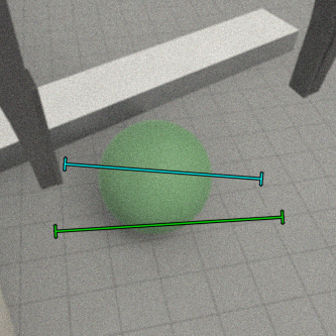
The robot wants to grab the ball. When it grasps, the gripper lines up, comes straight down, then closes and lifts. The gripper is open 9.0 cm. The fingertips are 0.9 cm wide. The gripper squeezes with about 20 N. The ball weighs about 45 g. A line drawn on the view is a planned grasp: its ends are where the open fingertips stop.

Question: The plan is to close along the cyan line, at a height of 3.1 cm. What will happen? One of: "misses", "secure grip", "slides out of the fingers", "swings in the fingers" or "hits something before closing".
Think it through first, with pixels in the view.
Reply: Open fingertips: (64, 164) and (261, 178)
Way in: clear.
The fingers overlap it by 2.2 cm from their tips.
Width at the pads: 5.0 cm
Once gripped, the pads press on it about 10° from head-on.
Weight: about 45 g
Center of mass: (155, 177), 0.1 cm horizontally from the middle of where it's gripped
The pads can hold that.
Answer: secure grip
